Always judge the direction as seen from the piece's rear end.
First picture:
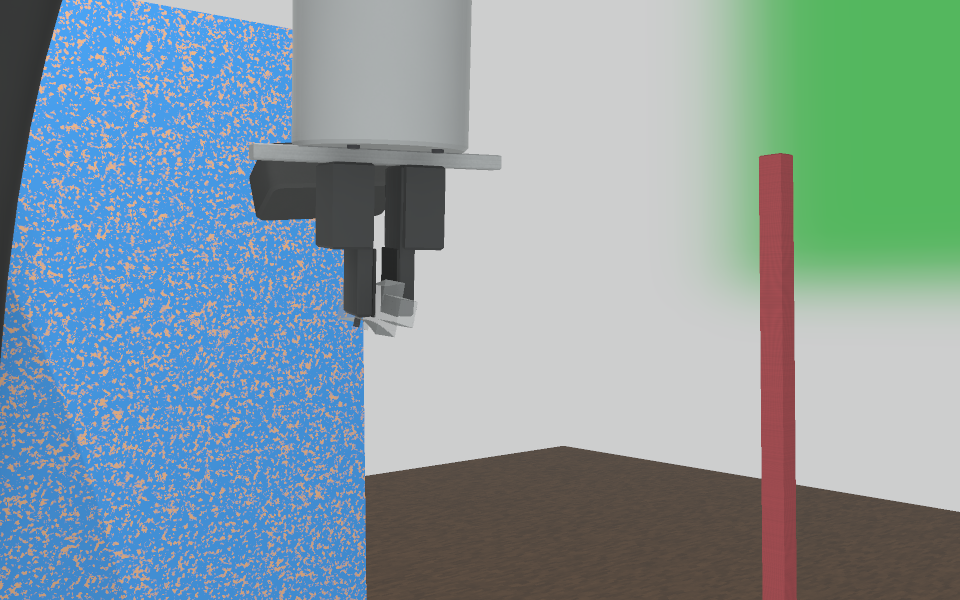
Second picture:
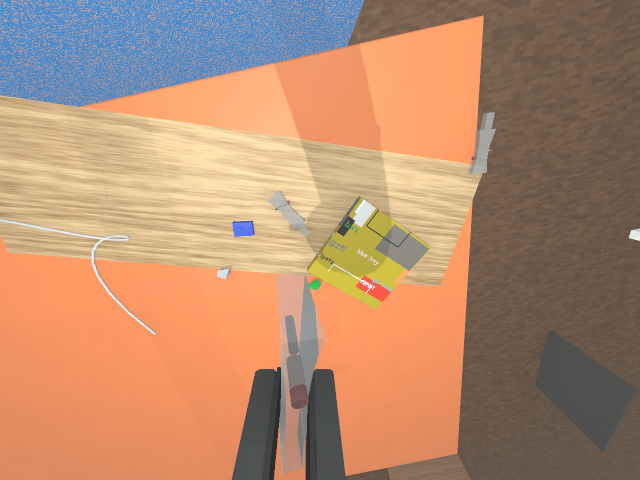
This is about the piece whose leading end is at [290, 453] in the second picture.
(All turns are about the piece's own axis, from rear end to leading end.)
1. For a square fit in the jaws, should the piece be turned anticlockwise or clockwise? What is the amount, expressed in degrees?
10° clockwise

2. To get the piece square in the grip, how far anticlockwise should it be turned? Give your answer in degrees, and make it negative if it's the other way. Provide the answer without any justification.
-10
